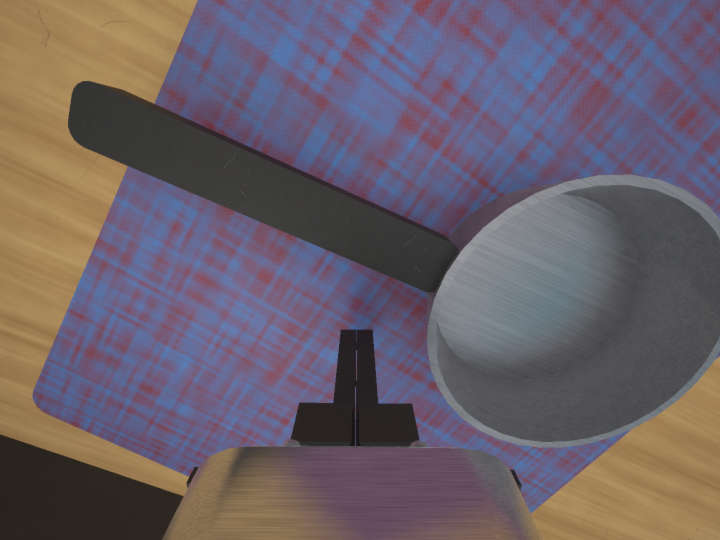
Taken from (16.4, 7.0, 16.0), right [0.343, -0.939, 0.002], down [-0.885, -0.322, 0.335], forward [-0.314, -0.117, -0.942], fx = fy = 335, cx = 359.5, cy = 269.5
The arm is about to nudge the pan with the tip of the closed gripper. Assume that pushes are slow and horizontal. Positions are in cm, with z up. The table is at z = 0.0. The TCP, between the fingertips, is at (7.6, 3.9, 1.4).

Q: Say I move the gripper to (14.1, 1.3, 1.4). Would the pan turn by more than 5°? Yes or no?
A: Yes

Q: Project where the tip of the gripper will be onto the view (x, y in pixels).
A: (458, 247)

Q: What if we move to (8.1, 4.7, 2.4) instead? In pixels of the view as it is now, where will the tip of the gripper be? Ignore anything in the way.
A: (343, 345)

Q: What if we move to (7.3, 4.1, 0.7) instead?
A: (351, 343)

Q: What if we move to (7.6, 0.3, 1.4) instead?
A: (422, 367)

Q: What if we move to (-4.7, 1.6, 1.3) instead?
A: (324, 517)
